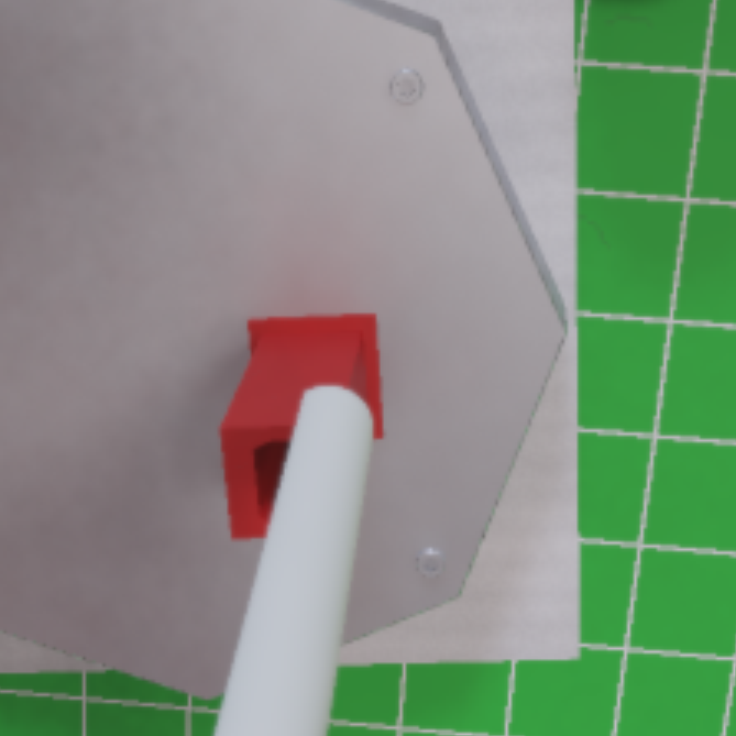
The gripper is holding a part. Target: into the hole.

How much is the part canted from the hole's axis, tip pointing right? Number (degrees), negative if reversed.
-1

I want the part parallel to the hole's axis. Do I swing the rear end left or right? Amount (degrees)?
Left, 1 degree

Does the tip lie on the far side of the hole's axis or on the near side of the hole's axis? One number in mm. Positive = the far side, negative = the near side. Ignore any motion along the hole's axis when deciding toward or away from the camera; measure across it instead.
-15.7

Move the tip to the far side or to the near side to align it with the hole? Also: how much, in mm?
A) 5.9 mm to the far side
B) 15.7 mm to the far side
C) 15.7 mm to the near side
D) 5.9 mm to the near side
B

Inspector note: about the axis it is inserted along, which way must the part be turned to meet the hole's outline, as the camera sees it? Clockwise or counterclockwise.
counterclockwise

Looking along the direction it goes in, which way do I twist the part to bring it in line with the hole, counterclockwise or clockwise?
Twist it 5° counterclockwise.

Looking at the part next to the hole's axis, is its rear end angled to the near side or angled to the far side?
Far side

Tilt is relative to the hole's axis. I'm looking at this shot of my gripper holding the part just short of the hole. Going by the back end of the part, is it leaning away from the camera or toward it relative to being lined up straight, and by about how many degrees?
Away from the camera, 2°
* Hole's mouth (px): [283, 482]
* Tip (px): [329, 427]
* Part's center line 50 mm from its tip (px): [284, 637]
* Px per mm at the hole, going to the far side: 7.3
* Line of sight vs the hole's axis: 22 degrees
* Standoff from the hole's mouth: 19.1 mm
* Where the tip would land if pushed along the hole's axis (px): [343, 377]
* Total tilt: 3 degrees
